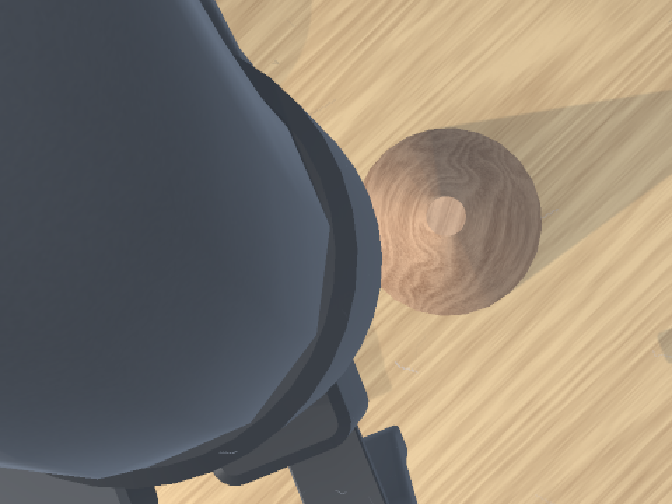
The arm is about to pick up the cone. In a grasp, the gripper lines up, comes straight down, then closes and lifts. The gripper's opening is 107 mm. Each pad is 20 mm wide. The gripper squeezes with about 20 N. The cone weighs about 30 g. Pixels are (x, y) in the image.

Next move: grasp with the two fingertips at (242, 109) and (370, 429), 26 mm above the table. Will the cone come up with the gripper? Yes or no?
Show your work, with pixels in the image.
Way in: clear.
Between the pads: nothing. They close 21 mm to the side of it.
Answer: No
